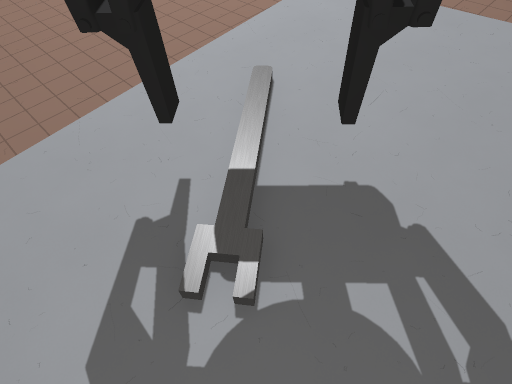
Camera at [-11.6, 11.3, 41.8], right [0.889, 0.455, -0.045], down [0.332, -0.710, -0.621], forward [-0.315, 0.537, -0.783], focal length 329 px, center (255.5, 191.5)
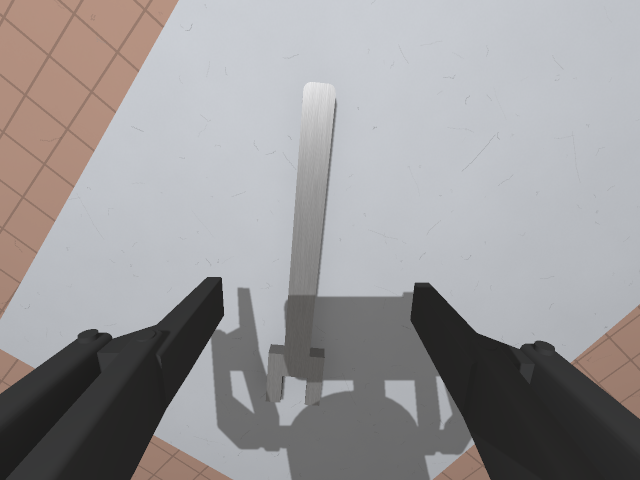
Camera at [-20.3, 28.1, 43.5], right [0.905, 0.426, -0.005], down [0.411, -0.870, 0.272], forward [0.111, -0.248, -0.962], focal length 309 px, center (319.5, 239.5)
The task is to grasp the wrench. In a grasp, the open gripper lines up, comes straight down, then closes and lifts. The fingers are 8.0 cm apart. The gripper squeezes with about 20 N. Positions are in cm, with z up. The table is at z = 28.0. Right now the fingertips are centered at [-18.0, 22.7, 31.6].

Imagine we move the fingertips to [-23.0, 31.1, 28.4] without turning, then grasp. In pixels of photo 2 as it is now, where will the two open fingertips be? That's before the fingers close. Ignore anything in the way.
[203, 59] and [386, 65]

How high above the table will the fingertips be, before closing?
0.4 cm

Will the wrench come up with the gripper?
No
